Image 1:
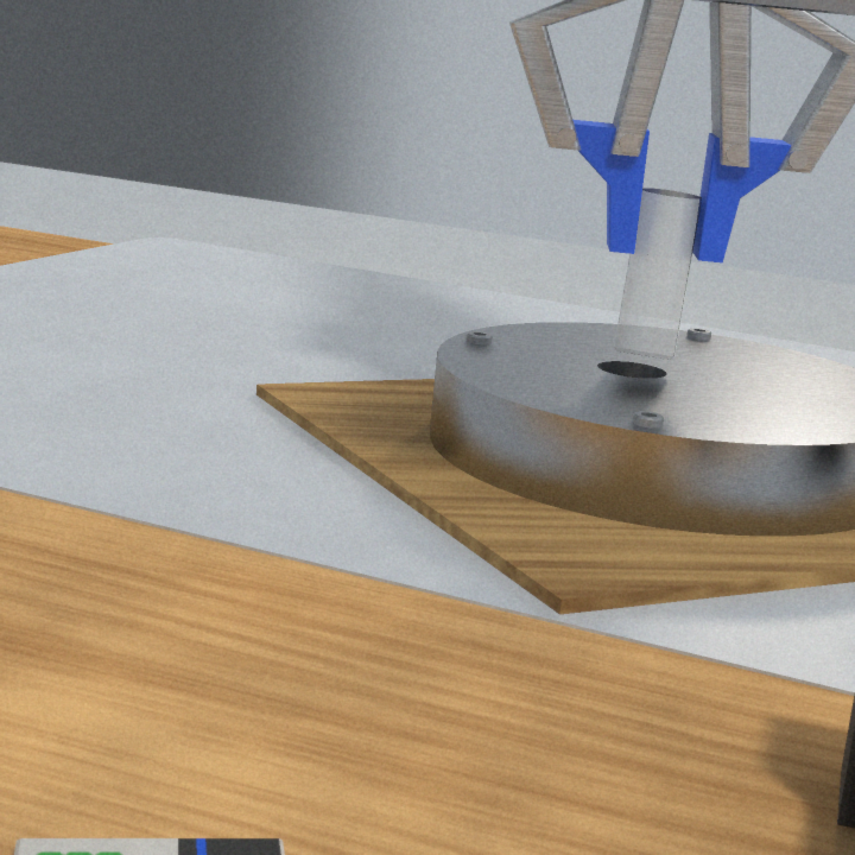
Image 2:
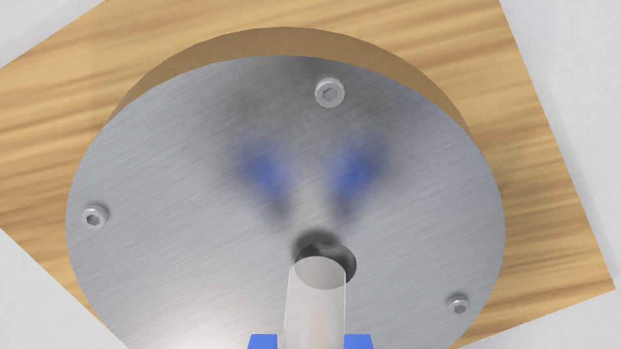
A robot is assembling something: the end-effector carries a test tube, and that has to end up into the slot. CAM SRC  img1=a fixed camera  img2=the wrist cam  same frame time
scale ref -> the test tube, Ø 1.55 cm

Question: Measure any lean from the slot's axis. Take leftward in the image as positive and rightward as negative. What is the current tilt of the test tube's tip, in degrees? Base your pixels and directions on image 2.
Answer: -4°
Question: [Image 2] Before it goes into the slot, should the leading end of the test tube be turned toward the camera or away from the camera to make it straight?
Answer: away
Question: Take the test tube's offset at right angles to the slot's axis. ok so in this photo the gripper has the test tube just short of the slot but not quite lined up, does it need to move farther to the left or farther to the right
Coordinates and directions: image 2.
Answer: farther to the right
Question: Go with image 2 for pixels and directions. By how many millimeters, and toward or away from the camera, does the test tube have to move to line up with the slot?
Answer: 1 mm away from the camera.
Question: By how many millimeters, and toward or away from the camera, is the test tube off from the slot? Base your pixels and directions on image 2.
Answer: 1 mm toward the camera.
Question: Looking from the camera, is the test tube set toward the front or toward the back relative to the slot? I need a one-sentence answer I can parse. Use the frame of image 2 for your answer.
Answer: It is set toward the front.
